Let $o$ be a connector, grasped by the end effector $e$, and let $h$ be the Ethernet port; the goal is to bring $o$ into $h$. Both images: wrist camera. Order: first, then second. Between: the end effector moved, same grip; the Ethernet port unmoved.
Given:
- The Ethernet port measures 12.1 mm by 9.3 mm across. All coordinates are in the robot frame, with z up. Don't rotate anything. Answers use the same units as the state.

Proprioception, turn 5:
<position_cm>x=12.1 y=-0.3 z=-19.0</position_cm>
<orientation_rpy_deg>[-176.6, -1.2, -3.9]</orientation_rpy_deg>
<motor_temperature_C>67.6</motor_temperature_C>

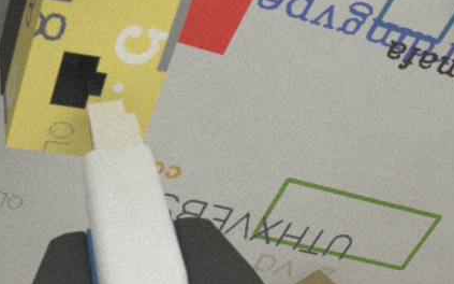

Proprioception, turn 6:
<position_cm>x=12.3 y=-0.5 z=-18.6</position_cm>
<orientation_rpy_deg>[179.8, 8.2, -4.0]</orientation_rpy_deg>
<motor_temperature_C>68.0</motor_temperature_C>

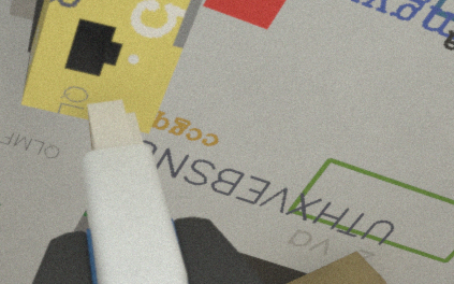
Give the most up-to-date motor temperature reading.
68.0 C

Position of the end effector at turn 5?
x=12.1 y=-0.3 z=-19.0
